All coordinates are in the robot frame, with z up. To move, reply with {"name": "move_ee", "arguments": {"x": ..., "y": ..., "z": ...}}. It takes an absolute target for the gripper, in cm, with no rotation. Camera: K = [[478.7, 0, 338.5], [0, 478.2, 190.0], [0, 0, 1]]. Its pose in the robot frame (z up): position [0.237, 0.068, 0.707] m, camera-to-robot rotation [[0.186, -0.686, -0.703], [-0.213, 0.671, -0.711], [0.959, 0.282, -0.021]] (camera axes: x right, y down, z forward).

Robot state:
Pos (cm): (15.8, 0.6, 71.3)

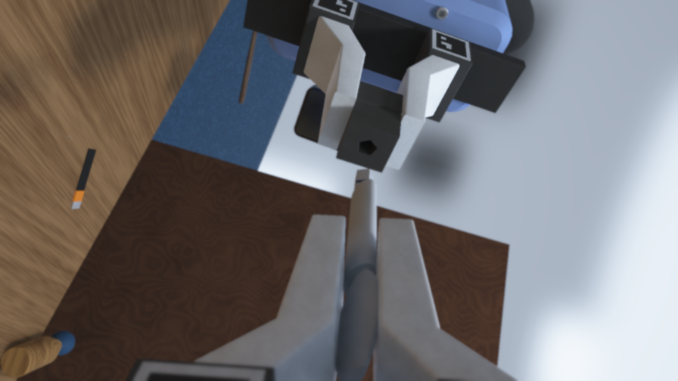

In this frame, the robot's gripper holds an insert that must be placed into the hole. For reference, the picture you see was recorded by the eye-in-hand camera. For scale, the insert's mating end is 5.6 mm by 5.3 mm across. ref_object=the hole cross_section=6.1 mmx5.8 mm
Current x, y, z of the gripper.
(15.8, 0.6, 71.3)
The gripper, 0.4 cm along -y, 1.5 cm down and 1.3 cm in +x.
{"name": "move_ee", "arguments": {"x": 17.1, "y": 0.2, "z": 69.8}}
